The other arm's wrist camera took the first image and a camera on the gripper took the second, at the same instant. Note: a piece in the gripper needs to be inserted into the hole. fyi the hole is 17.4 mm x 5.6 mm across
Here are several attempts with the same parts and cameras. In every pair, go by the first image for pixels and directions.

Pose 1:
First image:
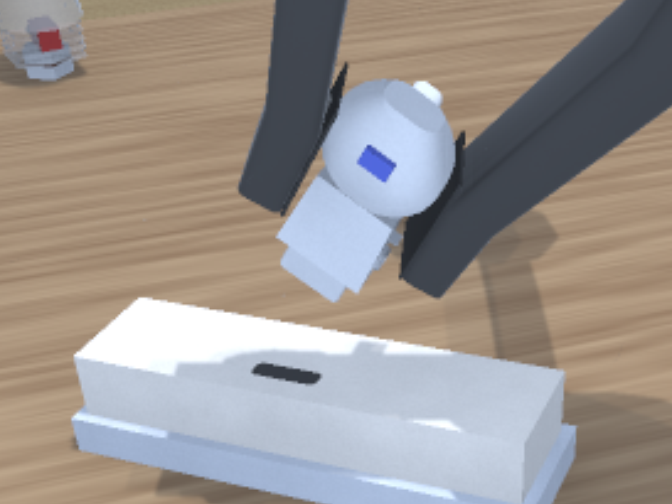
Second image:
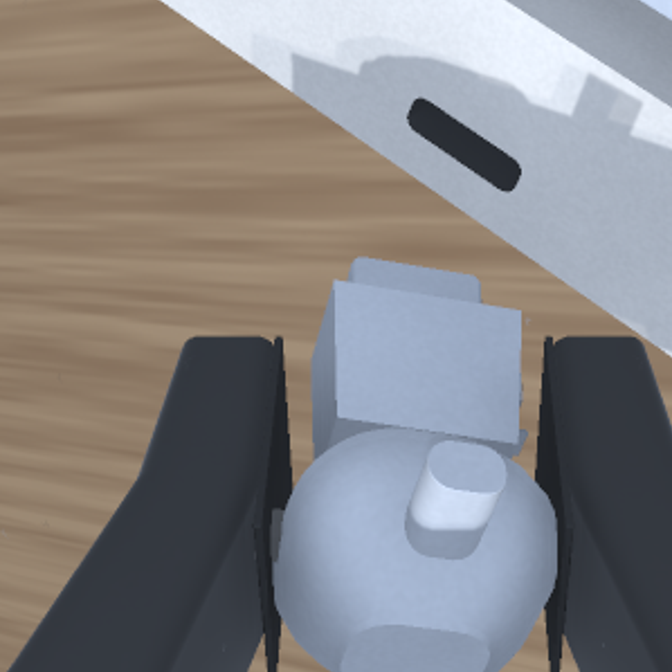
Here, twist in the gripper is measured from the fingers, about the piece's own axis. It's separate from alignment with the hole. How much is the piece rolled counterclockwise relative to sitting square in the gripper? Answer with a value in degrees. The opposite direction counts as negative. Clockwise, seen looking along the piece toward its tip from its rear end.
-13

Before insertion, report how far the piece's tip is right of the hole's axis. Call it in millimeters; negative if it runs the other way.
7.5

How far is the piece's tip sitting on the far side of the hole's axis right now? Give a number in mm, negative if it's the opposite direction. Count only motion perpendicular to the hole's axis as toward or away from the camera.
-3.7
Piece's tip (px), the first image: (309, 280)

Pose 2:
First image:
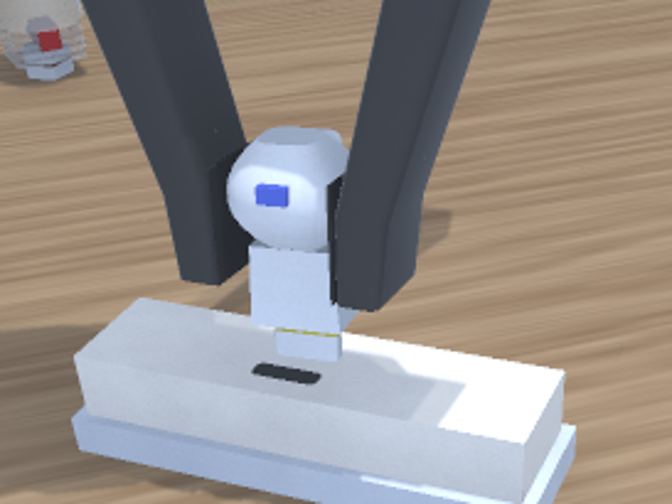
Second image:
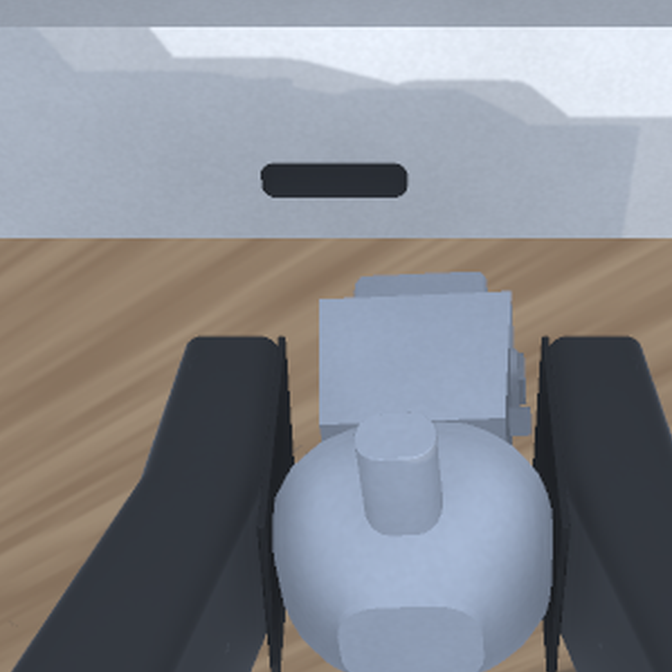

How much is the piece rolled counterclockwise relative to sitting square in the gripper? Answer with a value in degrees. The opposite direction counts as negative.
4

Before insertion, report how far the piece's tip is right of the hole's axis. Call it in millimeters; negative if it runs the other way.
5.8

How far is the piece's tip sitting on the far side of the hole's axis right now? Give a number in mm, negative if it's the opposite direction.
-10.8
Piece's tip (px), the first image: (309, 355)
